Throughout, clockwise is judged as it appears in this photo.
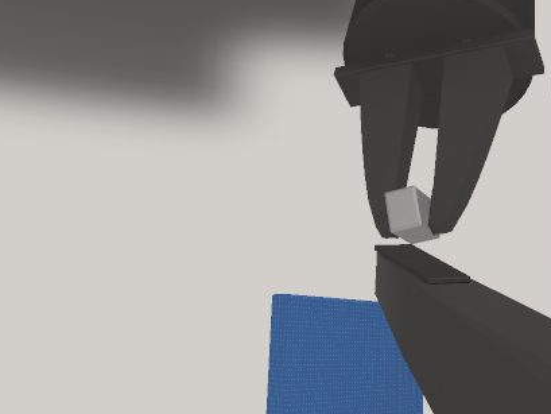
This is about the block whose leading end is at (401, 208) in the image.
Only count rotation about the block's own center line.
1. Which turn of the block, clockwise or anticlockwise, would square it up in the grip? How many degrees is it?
clockwise, 8°
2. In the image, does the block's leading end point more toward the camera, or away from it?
toward
